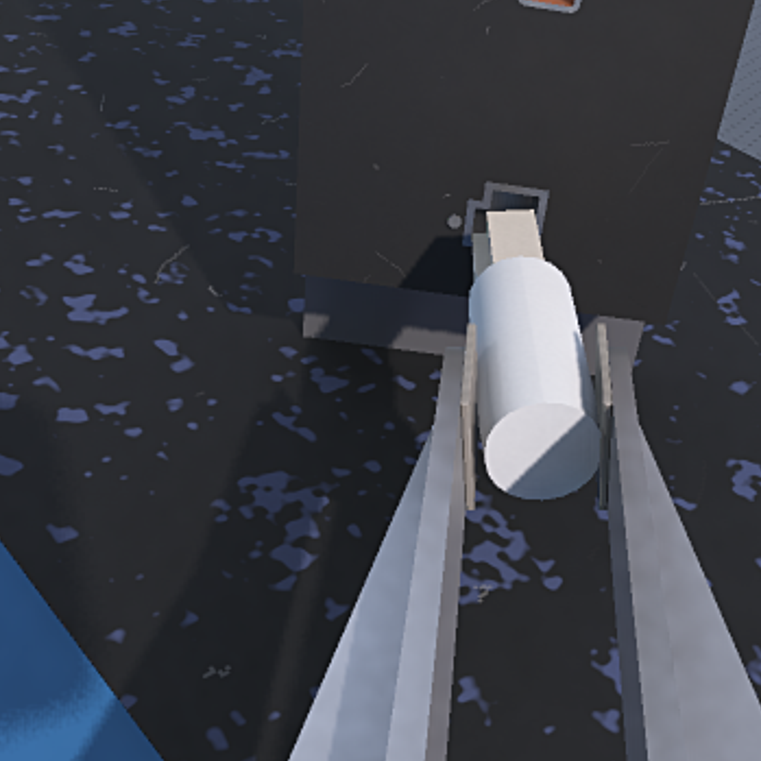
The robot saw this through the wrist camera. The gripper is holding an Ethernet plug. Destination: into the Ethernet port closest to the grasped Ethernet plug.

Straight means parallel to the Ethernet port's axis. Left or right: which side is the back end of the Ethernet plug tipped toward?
Right
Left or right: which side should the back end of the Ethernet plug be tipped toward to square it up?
Left
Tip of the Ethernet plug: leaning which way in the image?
Left
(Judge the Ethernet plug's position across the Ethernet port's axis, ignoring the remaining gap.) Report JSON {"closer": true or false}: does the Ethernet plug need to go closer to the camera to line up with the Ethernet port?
{"closer": false}
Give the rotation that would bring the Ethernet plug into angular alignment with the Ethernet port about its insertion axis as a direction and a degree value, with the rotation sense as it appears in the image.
clockwise 9 deg
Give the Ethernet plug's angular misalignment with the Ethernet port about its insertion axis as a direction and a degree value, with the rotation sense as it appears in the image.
anticlockwise 9 deg
